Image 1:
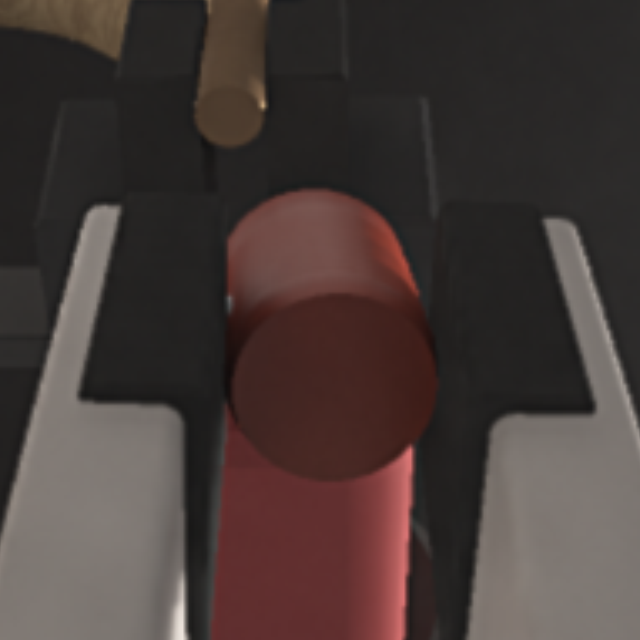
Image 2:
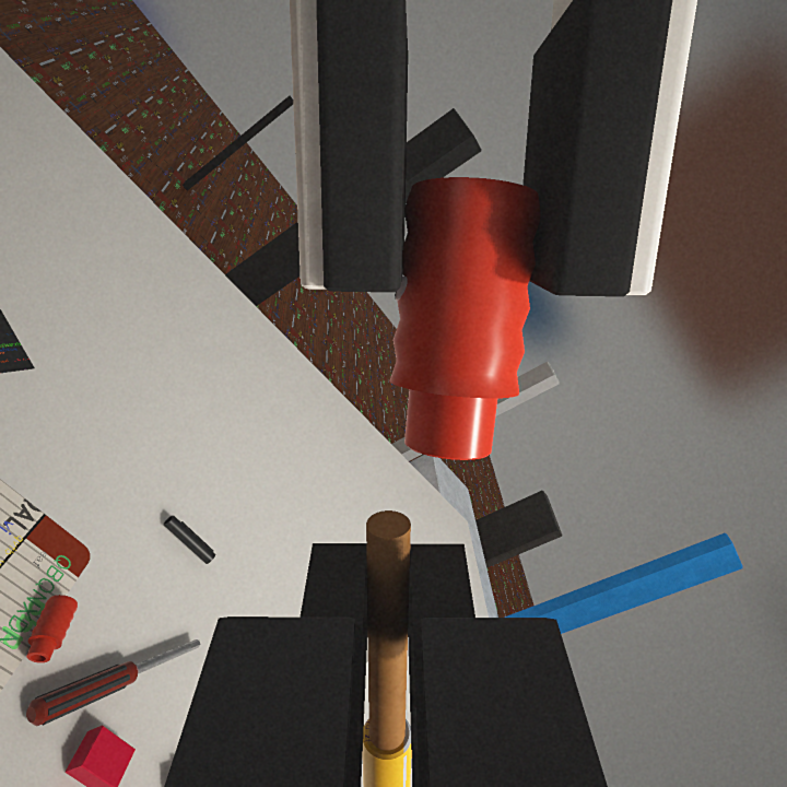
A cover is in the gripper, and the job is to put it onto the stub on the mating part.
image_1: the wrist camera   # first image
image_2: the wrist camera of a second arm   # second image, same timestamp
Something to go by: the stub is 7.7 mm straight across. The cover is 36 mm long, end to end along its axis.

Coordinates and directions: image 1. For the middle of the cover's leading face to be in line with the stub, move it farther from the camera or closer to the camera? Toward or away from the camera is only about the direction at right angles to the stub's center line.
Closer
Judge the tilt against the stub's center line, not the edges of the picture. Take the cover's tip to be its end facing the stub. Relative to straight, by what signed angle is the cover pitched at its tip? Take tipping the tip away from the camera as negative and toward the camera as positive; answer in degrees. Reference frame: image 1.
-15°
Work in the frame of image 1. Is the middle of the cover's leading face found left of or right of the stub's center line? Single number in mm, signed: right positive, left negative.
9
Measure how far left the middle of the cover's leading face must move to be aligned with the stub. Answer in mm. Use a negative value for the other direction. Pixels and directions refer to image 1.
9
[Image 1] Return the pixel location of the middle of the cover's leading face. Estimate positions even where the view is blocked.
(305, 250)
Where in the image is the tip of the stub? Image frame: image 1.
(229, 116)
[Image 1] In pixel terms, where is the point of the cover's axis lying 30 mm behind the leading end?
(329, 361)
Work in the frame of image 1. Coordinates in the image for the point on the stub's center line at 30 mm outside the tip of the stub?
(215, 266)
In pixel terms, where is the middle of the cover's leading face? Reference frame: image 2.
(447, 447)
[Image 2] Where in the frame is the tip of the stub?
(388, 523)
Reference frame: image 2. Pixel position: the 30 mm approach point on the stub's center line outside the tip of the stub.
(389, 359)
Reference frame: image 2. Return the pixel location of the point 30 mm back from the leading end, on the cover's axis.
(469, 239)
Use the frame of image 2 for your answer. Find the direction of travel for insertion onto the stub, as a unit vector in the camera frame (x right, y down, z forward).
[-0.01, 0.91, 0.40]
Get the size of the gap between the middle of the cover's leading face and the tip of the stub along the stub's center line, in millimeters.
18 mm
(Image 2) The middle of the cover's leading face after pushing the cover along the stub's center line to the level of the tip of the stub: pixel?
(441, 547)
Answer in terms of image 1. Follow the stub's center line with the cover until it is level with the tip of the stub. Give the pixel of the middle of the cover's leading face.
(306, 161)
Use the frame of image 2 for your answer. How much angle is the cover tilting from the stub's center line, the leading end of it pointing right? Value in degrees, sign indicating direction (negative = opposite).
-4
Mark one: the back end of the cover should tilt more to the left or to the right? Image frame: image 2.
left
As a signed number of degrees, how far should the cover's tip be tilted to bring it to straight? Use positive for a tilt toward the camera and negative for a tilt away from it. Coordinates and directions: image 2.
-15°
